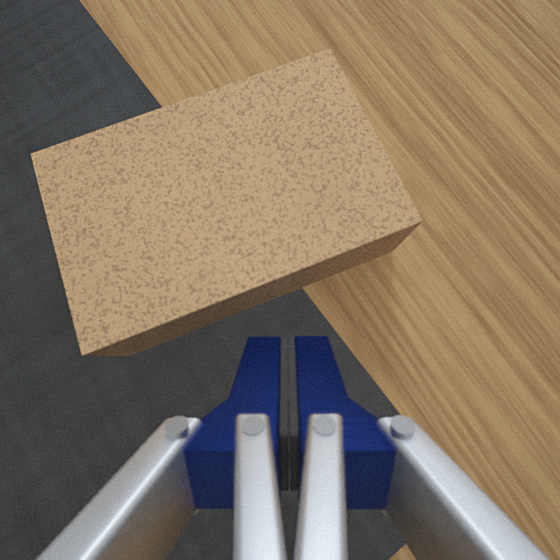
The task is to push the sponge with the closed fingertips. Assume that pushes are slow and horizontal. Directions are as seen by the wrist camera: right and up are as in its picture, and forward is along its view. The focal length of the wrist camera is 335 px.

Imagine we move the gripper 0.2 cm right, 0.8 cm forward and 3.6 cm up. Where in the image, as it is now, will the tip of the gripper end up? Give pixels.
[293, 244]

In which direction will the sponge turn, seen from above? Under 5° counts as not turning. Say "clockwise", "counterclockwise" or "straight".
counterclockwise
